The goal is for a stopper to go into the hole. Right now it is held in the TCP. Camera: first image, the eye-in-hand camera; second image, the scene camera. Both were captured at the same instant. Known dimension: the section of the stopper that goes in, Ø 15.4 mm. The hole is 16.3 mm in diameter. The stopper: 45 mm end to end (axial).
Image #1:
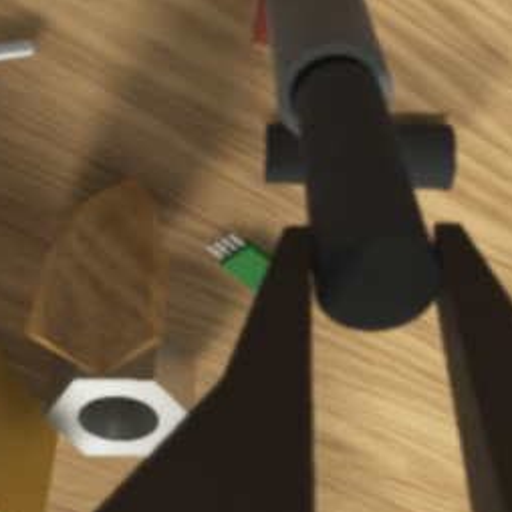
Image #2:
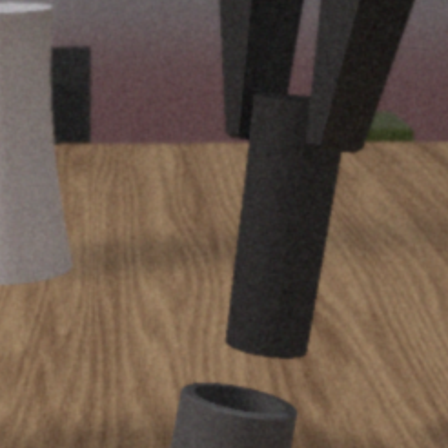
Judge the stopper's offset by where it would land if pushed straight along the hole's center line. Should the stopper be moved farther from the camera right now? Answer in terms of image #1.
Yes
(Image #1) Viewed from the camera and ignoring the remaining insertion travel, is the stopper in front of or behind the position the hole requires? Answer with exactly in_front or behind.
in_front
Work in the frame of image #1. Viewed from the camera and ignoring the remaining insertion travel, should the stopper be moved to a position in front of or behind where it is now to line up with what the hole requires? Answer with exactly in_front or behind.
behind
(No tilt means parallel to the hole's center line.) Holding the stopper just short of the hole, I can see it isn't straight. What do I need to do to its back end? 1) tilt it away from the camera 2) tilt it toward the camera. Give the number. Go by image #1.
2
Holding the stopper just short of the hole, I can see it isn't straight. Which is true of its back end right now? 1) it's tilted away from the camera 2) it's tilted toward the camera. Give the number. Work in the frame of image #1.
1
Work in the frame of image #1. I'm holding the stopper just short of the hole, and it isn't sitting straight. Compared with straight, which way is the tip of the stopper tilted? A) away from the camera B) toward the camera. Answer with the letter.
B
